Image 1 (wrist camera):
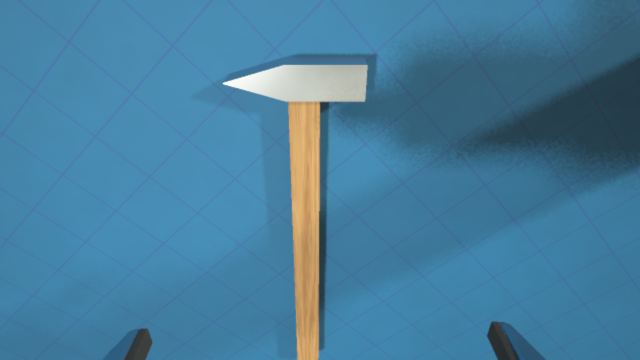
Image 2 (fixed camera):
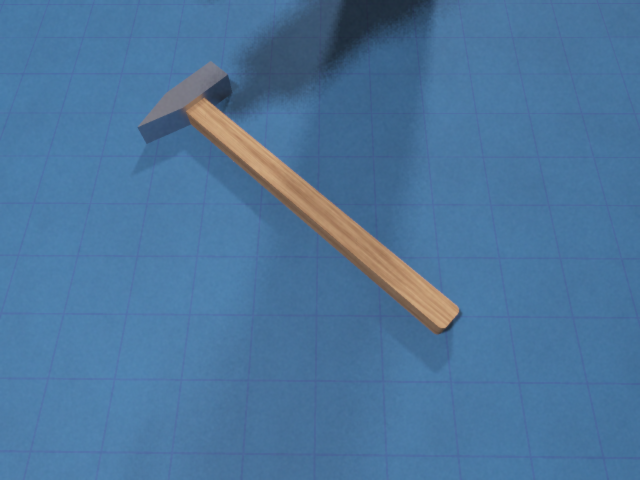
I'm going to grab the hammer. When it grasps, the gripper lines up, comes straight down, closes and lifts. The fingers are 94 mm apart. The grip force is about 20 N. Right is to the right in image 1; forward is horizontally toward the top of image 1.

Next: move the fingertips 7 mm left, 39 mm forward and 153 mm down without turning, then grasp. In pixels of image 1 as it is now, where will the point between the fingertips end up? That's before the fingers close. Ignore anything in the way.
(304, 60)

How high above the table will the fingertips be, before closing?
6 mm

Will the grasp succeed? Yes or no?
No

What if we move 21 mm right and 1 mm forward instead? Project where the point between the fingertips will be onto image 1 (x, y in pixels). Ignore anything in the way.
(394, 327)

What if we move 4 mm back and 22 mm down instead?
(319, 284)

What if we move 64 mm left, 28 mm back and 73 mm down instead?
(184, 243)

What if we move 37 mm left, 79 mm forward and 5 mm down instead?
(121, 26)

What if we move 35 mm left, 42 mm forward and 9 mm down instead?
(175, 186)

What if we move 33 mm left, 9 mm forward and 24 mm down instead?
(217, 250)
